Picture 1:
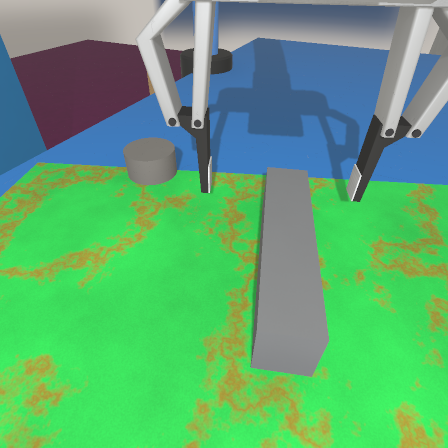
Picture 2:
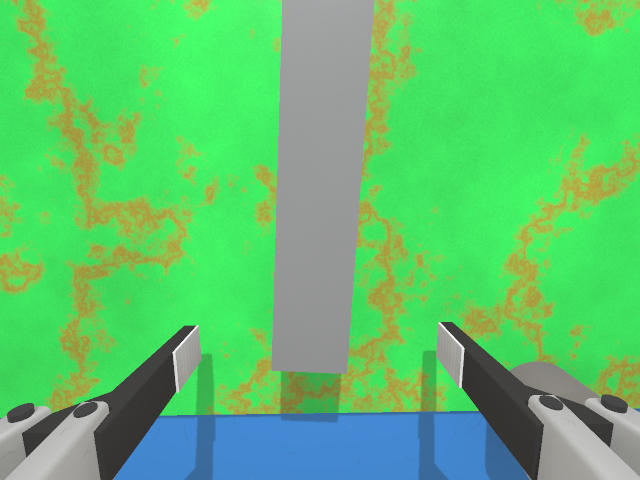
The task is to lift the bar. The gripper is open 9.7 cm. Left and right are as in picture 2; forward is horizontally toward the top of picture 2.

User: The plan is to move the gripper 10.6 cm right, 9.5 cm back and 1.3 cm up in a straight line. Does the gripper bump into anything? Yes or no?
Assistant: Yes
